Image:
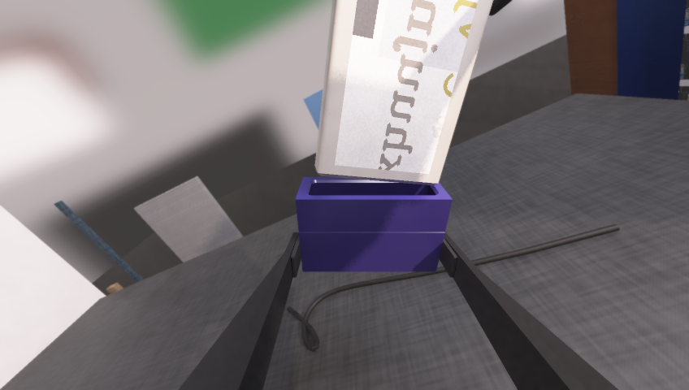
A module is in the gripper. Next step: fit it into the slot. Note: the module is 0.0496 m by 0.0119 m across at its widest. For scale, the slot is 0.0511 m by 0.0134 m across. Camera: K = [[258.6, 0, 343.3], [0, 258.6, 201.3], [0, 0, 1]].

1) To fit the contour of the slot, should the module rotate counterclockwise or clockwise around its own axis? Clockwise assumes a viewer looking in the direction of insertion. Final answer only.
clockwise

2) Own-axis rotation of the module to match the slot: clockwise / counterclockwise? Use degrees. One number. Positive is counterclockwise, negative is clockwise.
-10

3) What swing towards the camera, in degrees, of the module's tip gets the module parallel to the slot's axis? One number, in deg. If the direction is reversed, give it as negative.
-7

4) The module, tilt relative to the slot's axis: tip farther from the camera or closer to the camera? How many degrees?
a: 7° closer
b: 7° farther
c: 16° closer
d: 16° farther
a

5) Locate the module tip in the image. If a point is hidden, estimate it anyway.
[376, 177]

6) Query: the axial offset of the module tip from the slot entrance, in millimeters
4.7

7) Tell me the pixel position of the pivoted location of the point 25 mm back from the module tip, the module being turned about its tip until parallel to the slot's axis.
[380, 112]

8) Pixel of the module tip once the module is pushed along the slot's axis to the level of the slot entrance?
[375, 187]
